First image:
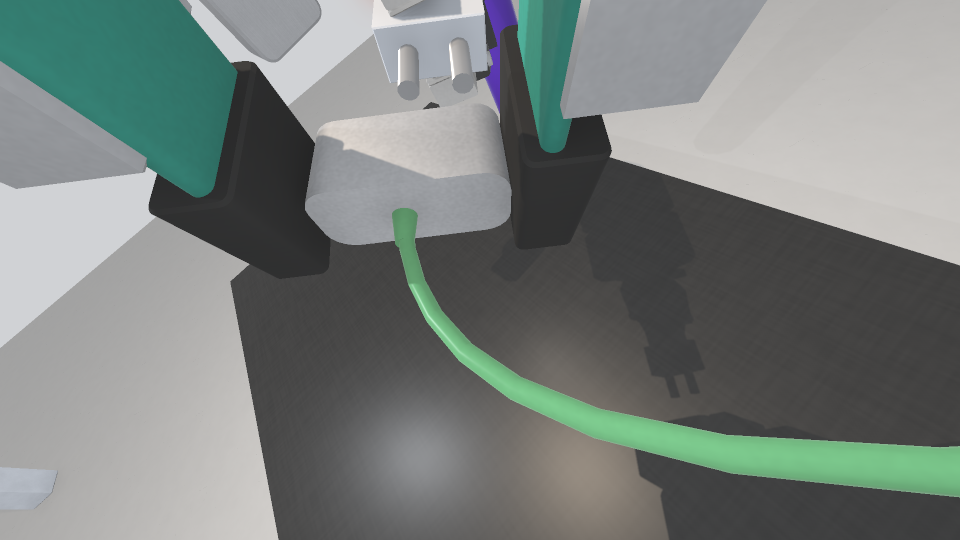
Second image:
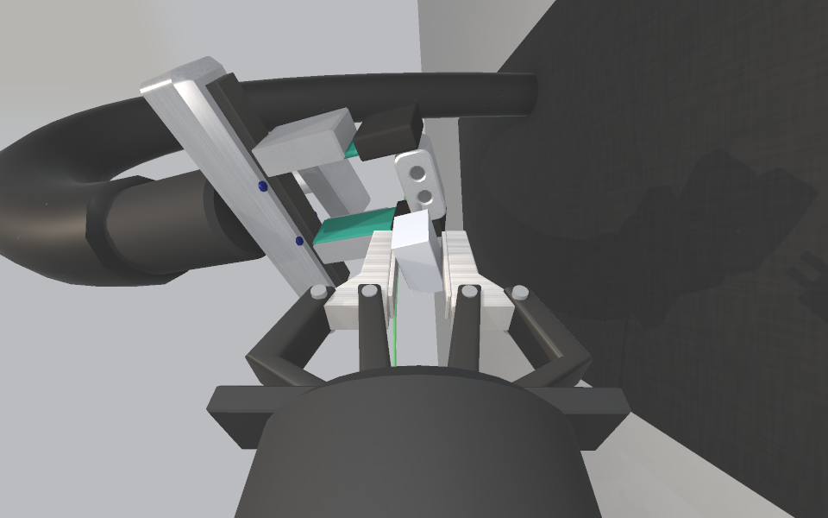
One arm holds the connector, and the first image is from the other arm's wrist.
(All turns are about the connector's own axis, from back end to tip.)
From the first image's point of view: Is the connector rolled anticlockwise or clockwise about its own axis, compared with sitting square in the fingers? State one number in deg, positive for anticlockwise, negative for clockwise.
-16
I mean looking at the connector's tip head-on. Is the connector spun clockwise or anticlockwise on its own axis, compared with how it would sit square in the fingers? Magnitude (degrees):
16 degrees clockwise
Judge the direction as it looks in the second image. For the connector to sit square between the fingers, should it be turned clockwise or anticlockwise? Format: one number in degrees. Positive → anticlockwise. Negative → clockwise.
-16
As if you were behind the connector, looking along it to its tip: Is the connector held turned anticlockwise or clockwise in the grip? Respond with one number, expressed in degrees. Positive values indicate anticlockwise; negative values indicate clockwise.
+16
